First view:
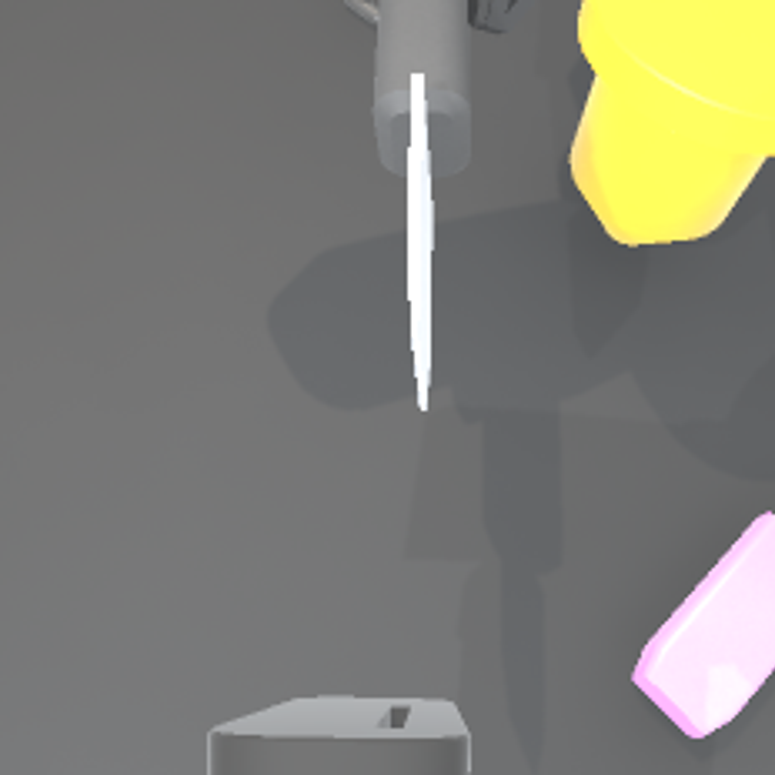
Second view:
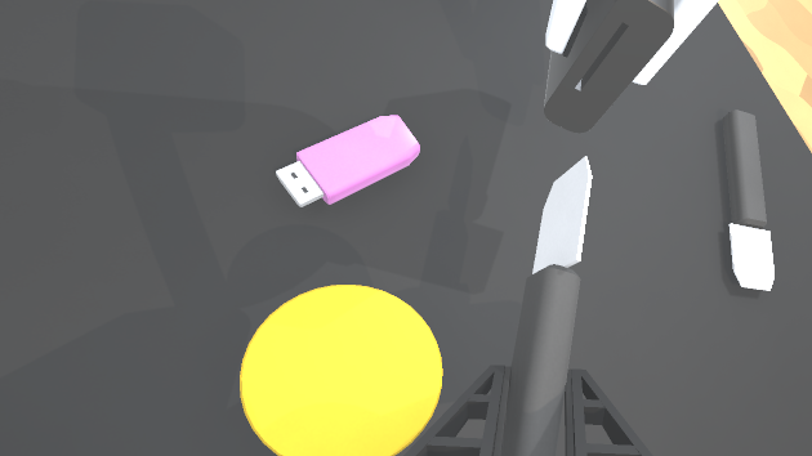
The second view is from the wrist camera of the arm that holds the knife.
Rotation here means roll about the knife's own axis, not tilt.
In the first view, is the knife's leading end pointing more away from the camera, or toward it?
Toward
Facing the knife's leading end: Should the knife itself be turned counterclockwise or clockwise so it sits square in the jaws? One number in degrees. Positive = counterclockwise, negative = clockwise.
-27
